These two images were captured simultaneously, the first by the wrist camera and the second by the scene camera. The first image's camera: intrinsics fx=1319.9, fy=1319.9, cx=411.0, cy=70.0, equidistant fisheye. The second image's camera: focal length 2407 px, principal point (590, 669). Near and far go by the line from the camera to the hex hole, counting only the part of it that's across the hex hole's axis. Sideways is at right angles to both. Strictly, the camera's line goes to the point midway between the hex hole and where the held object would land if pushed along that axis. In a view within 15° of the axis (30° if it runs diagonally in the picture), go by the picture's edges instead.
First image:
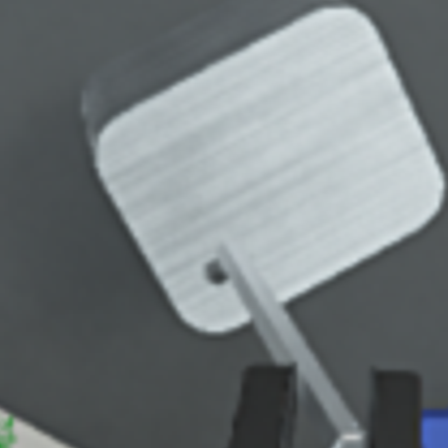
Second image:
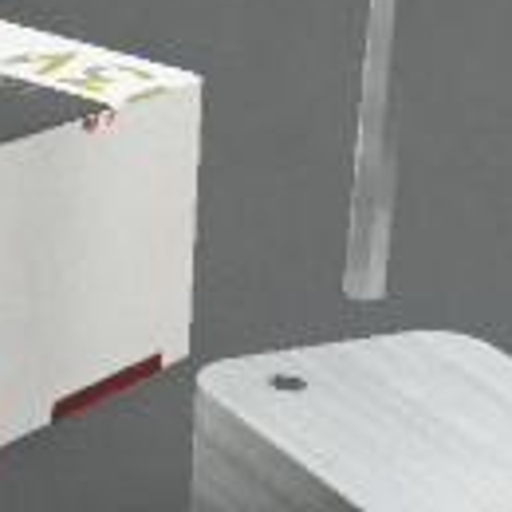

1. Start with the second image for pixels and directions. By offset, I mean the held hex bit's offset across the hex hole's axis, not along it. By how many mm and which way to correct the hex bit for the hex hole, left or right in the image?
7 mm left
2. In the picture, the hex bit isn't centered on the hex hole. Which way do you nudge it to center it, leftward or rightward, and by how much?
Leftward, 7 mm
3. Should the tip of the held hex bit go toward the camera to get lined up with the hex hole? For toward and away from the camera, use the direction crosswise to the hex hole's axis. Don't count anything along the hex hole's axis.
Yes
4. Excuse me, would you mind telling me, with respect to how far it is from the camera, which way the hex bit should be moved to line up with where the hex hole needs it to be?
Nearer the camera
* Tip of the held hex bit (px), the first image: (230, 252)
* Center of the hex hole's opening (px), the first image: (218, 271)
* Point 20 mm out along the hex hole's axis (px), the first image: (245, 330)
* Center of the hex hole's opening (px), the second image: (287, 383)
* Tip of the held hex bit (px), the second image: (363, 293)
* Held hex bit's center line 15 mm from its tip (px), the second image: (376, 158)
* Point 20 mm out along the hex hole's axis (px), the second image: (300, 205)
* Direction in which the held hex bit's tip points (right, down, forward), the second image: [-0.14, 0.85, 0.51]
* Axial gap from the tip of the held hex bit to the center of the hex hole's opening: 11 mm
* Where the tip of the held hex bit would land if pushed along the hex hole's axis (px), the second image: (355, 385)
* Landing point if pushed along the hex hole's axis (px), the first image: (217, 224)
